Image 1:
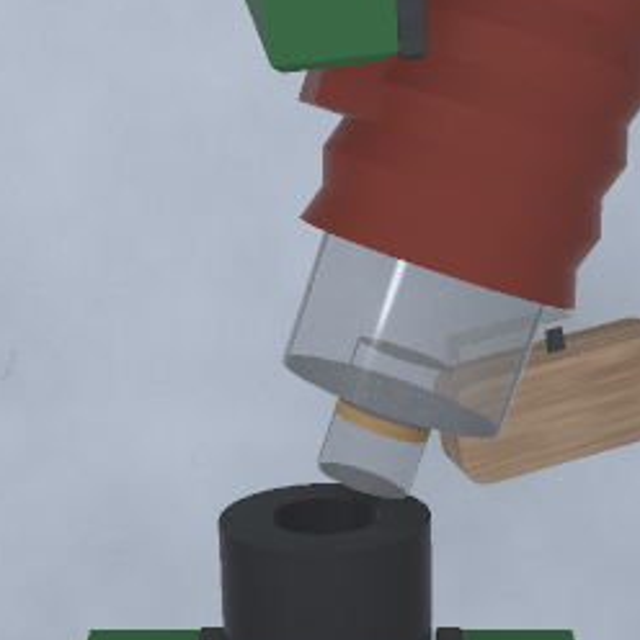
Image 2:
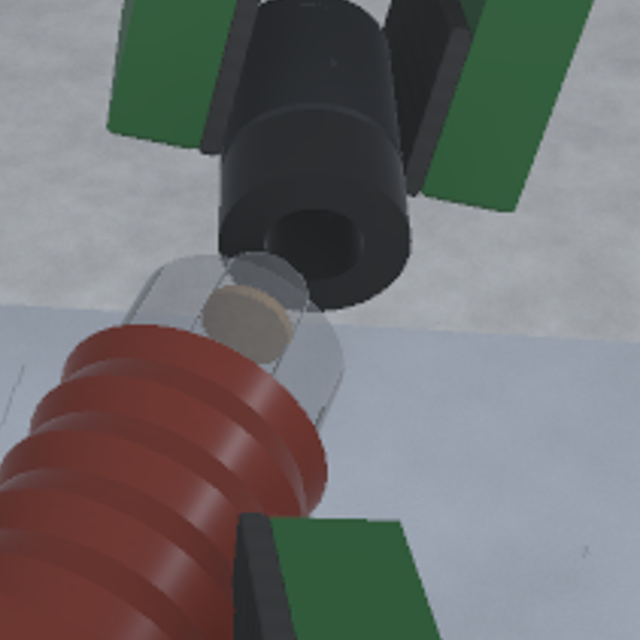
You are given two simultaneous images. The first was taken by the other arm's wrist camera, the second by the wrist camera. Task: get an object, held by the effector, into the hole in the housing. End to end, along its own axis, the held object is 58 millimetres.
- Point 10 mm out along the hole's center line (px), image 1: [320, 369]
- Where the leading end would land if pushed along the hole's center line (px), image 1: [362, 497]
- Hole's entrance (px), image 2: [313, 245]
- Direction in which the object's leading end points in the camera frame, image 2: [0.45, -0.57, 0.69]
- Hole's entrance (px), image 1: [324, 515]
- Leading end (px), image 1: [362, 479]

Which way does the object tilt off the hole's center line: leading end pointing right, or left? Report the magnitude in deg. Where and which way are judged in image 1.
20° left

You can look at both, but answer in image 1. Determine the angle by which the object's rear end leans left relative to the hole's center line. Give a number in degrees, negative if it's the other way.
-20
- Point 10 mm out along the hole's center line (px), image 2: [318, 343]
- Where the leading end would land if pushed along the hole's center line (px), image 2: [267, 273]
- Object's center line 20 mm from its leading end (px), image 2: [166, 476]

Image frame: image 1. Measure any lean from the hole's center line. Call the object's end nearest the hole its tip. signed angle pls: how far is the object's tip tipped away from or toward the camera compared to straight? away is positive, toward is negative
-3°

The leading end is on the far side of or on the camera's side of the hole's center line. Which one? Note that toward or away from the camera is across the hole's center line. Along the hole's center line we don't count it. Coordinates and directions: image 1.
Far side
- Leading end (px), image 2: [267, 284]
